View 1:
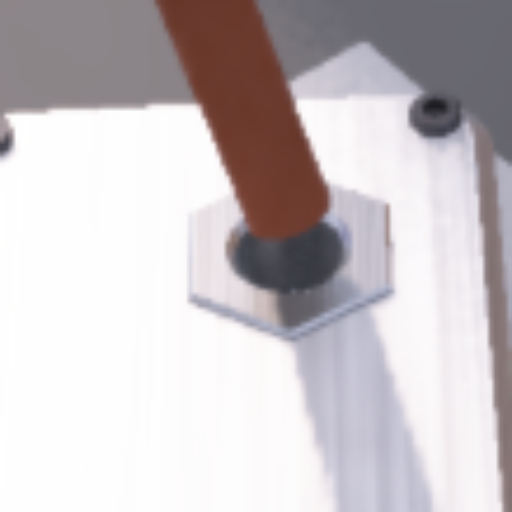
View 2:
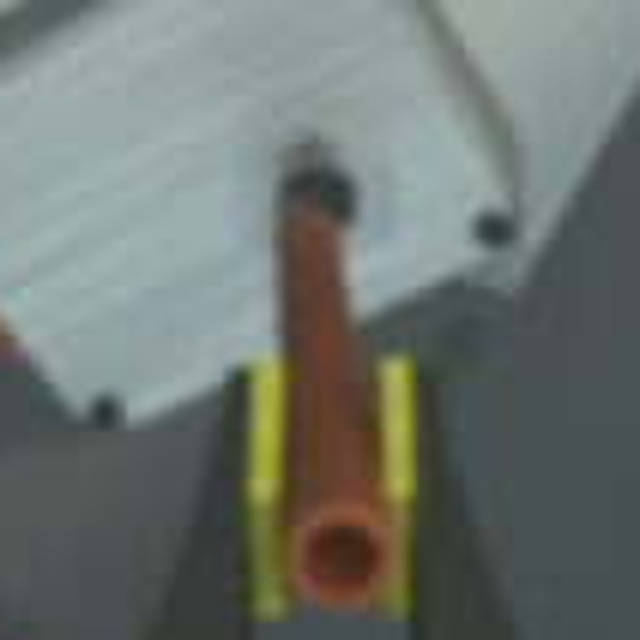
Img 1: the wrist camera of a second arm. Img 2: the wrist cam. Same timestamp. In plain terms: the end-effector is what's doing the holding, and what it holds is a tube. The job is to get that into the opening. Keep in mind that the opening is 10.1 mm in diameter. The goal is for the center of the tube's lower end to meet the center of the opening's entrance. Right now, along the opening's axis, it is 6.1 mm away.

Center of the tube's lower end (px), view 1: [289, 211]
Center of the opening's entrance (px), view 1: [289, 246]
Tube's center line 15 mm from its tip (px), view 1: [234, 74]
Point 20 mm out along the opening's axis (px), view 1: [275, 85]
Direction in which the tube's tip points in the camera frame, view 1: [0.29, 0.76, 0.58]
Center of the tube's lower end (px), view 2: [306, 238]
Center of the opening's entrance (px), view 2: [316, 204]
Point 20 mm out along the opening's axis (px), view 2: [315, 293]
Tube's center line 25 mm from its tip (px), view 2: [311, 290]
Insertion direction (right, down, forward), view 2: [0.00, -0.55, 0.84]
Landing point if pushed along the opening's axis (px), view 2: [306, 212]
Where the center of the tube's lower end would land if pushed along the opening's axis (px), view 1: [293, 259]
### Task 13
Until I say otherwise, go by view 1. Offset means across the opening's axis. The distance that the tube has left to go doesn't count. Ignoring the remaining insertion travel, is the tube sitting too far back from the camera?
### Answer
No.
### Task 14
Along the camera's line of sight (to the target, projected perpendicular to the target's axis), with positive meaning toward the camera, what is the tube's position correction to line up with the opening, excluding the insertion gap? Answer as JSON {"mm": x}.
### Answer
{"mm": -2}
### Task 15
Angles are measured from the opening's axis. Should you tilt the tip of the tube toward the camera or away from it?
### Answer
away
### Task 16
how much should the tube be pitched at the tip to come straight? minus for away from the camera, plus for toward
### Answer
-12.1°
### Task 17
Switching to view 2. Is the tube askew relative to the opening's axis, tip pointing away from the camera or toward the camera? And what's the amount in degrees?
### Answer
18.6 degrees away
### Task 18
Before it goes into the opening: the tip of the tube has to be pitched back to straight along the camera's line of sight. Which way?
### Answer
Toward the lens
